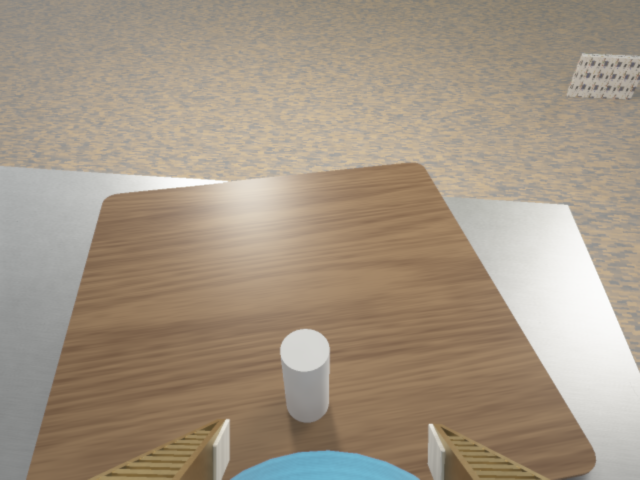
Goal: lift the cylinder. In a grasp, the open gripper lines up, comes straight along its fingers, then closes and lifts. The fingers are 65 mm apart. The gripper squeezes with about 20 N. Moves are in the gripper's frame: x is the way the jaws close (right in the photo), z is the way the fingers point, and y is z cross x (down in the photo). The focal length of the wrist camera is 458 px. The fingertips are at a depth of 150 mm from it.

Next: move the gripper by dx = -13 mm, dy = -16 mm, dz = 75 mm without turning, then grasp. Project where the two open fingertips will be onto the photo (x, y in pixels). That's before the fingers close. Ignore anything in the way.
(236, 332) and (369, 334)

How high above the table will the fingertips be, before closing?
52 mm

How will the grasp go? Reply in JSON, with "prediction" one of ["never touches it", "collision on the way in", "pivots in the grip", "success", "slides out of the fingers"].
{"prediction": "success"}

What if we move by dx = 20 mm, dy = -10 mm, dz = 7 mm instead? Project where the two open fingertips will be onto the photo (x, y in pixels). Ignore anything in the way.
(292, 402) and (483, 406)

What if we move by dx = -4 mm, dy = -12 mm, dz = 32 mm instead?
(237, 370) and (401, 373)

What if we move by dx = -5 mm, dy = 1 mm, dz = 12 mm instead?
(222, 426) and (405, 430)
